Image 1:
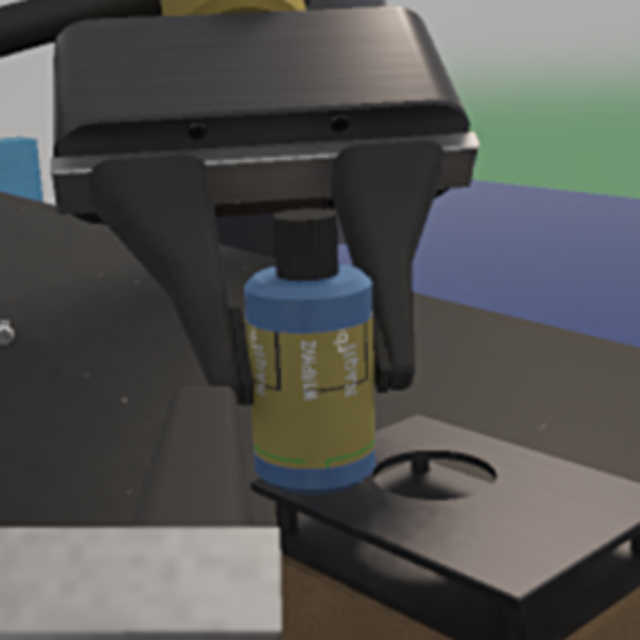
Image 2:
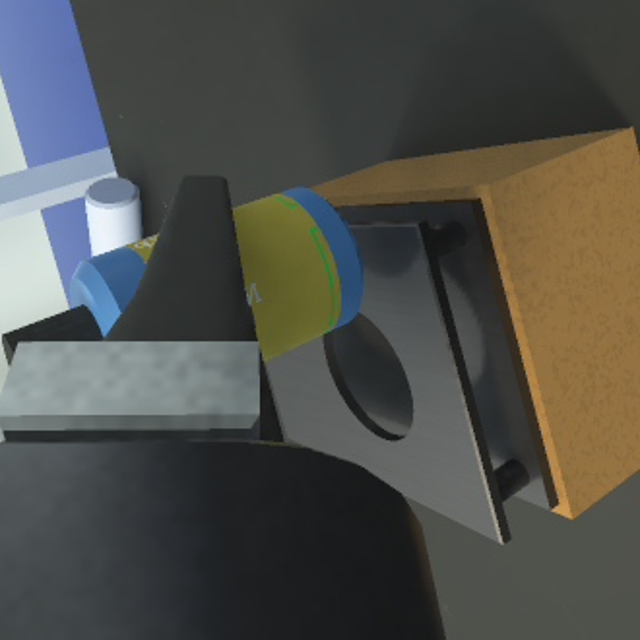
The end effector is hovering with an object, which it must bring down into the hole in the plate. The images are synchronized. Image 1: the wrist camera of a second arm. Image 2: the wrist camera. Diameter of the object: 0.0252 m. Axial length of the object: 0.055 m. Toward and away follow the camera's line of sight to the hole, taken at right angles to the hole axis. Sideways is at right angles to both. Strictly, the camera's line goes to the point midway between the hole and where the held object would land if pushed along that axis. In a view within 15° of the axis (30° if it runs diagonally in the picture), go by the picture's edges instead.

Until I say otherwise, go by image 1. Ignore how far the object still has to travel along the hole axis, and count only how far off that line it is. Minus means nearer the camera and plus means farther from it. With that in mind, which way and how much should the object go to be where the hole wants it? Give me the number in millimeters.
+13.4 mm
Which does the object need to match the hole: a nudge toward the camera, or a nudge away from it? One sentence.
It needs a nudge away from the camera.
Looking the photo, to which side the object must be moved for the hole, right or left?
Right
